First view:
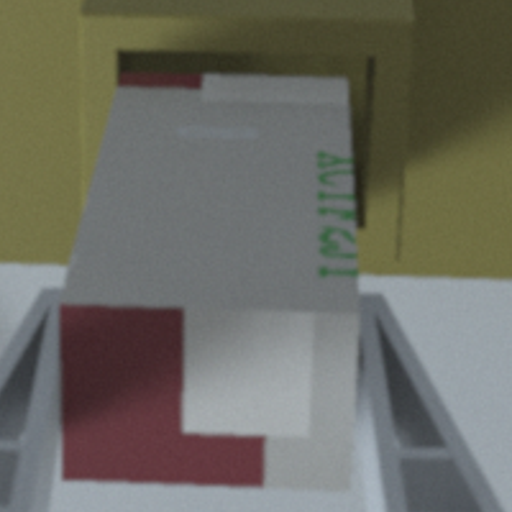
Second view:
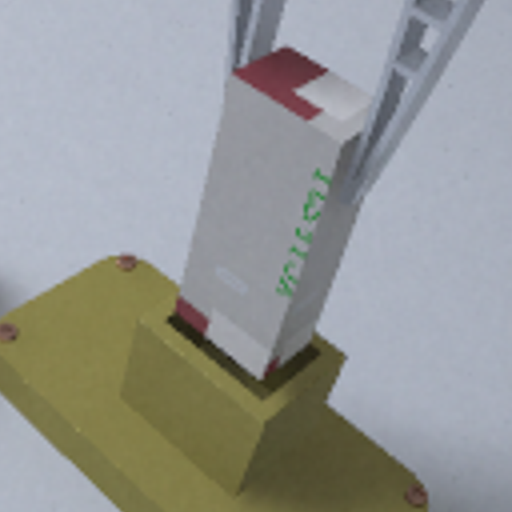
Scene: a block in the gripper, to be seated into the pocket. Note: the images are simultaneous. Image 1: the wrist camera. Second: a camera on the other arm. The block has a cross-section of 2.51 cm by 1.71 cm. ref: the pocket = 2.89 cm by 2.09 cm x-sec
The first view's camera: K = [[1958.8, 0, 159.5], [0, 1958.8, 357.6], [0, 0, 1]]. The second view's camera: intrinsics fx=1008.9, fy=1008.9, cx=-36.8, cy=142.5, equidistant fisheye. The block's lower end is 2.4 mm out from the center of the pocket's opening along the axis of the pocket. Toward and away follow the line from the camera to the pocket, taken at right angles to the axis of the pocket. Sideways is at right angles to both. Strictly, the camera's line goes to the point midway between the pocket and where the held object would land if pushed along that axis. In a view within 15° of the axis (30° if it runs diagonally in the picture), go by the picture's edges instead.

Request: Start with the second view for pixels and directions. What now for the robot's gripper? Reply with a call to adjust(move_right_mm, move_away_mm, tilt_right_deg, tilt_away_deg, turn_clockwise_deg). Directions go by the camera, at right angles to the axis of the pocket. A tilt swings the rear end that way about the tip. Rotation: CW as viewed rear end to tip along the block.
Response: adjust(1.0, -0.6, 0, 0, 0)
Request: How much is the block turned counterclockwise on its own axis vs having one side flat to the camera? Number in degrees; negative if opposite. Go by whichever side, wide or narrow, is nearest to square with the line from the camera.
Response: -28
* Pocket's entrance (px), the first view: [243, 140]
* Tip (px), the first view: [231, 147]
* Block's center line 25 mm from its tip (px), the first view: [223, 234]
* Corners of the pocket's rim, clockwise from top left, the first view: [115, 49], [375, 55], [365, 229], [116, 221]
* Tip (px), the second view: [242, 326]
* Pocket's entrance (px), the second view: [244, 336]
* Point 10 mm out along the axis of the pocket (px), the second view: [254, 305]
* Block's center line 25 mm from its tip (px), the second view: [269, 241]
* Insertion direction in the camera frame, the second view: [-0.03, 0.79, 0.61]
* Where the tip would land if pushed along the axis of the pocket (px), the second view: [240, 333]
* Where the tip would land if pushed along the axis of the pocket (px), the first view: [232, 140]
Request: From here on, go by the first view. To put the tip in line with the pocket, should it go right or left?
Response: Right
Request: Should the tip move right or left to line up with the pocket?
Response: Right
